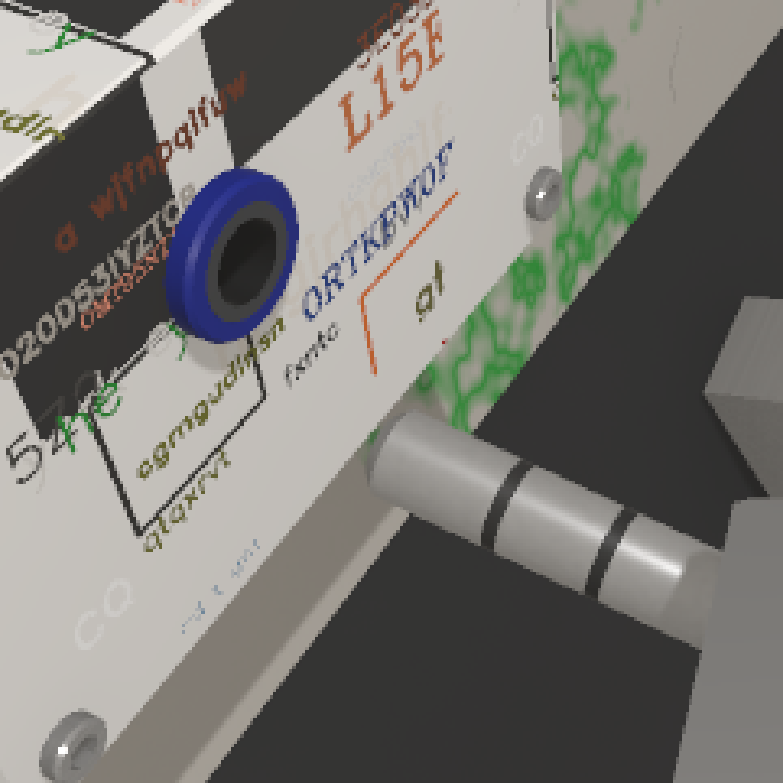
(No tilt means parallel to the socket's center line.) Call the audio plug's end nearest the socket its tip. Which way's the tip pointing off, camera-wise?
Toward the camera.
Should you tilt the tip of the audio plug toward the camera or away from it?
away
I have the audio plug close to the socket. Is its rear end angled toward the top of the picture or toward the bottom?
Bottom
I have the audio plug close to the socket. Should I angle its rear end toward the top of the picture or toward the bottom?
Top
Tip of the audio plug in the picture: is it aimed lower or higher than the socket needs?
higher
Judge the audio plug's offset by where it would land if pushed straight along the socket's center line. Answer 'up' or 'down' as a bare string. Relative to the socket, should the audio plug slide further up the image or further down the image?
up
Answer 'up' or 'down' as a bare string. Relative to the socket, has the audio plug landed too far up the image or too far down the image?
down
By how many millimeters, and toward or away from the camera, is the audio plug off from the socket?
3.5 mm toward the camera.
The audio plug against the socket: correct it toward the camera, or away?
away
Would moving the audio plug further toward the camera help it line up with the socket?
No
